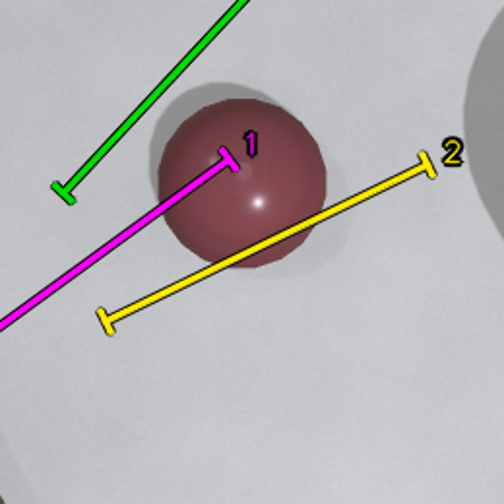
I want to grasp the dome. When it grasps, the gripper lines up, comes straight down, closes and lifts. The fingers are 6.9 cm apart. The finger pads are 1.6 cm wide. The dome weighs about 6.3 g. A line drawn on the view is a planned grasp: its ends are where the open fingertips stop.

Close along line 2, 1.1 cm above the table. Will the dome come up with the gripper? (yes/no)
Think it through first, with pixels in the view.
Open fingertips: (105, 321) and (427, 164)
Way in: clear.
The fingers overlap it by 0.6 cm from their tips.
They meet a corner or a slope.
That's too steep for friction to hold.
Answer: no
